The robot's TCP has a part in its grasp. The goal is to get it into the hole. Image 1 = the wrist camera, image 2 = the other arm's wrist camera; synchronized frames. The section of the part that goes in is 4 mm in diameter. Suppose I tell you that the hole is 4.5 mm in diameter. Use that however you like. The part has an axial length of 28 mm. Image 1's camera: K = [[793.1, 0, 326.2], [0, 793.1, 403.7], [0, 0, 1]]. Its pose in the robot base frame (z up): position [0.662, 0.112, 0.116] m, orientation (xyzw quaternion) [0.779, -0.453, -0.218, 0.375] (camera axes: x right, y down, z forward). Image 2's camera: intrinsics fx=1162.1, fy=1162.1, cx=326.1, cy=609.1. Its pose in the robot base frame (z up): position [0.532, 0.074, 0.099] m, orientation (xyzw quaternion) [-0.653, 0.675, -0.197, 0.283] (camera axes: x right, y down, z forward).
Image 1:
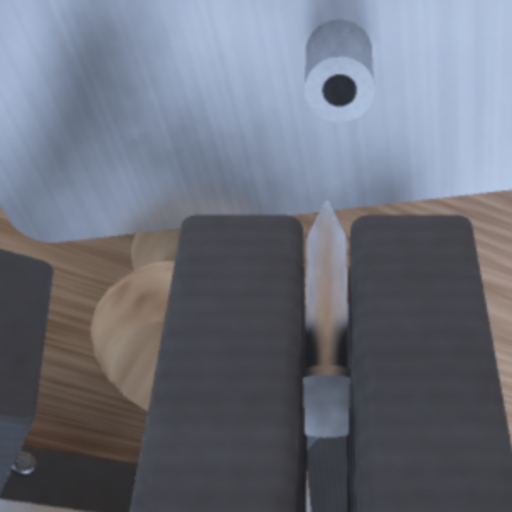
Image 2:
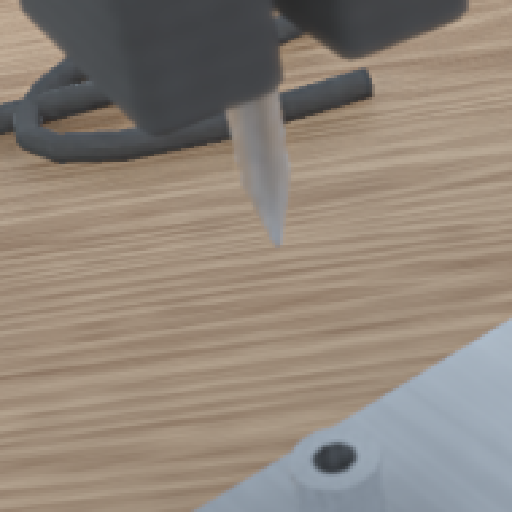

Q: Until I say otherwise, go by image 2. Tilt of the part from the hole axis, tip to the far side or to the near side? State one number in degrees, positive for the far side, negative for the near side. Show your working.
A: If it were straight, the part would be seen about 58° from end-on
It's seen about 58° from end-on
Its tail end leans 58 - 58 = 0°
=> 0
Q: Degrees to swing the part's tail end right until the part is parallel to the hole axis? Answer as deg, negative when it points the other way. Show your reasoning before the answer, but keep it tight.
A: Tip at [277, 245]
10 mm back along its center line: [256, 128]
If it were straight, that would be at [256, 128]
The difference has a component of 0.0 px right
At about 13.33 px/mm, that's 0.0 / 13.33 = 0.0 mm
Its tail end leans asin(0.0 / 10) = 0° that way
=> 0
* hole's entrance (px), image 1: [339, 90]
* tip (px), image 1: [326, 203]
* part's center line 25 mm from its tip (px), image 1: [326, 379]
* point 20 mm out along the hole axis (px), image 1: [341, 186]
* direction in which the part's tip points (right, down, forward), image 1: [0.00, -0.78, 0.62]
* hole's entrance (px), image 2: [334, 458]
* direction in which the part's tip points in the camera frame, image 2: [0.12, 0.63, 0.76]
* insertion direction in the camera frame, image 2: [0.12, 0.63, 0.76]
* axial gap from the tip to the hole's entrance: 24.1 mm
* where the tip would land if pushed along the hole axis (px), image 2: [316, 461]
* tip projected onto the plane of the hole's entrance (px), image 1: [326, 85]
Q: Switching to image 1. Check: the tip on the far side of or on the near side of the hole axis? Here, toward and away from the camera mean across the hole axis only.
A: near side
